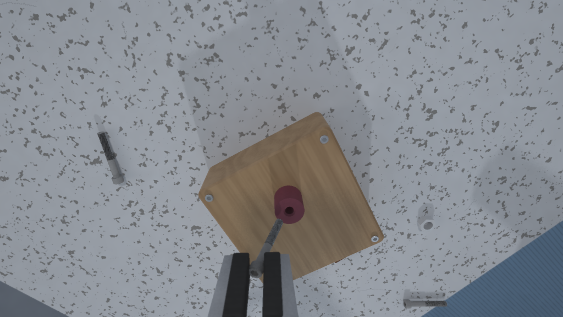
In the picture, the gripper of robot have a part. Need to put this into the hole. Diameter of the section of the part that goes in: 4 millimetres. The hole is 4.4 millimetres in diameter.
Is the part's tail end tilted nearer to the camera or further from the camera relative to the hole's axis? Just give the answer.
Further
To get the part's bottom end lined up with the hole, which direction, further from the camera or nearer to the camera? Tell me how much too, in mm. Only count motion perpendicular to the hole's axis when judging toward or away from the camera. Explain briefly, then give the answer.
Leading end at [279, 221], hole at [289, 211]
Gap along the axis ≈ 2.2 mm
Pushed straight in, it lands at [279, 219]
Its miss has a component of 6.9 px further from the camera
Scale that way ≈ 1.71 px/mm
Offset = 6.9 / 1.71 = 4.0 mm
Final answer: Nearer, 4.0 mm
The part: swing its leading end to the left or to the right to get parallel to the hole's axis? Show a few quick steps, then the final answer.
Leading end at [279, 221]
30 mm back along its center line: [256, 268]
If it were straight, that would be at [281, 264]
The difference has a component of 25.7 px to the left
At about 2.45 px/mm, that's 25.7 / 2.45 = 10.5 mm
Its tail end leans asin(10.5 / 30) = 20° that way, so its leading end points to the right
Final answer: Left
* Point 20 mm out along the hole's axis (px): [292, 236]
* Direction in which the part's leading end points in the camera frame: [0.31, -0.48, 0.82]
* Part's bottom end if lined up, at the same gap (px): [289, 213]
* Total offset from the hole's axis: 6.7 mm
